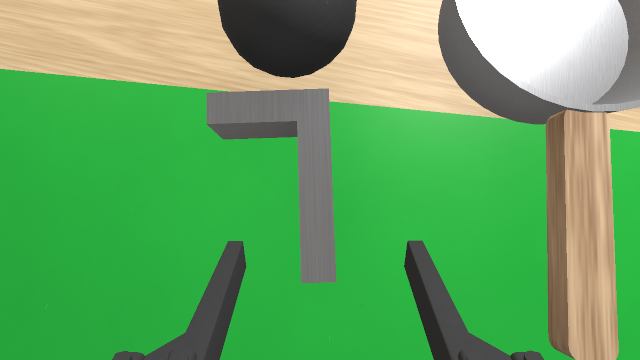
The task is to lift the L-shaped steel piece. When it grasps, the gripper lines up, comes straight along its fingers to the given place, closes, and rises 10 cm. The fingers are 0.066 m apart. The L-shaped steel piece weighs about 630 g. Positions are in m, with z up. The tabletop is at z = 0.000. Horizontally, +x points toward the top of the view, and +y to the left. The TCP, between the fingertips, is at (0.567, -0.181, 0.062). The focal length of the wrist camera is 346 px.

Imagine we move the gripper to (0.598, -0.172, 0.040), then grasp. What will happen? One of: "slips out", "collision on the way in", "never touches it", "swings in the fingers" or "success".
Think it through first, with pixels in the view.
Open fingertips: (237, 185) and (373, 185)
Their height above the table: 0.040 m
Way in: clear.
Between the pads: nothing. They close 0.006 m short of it.
Answer: never touches it
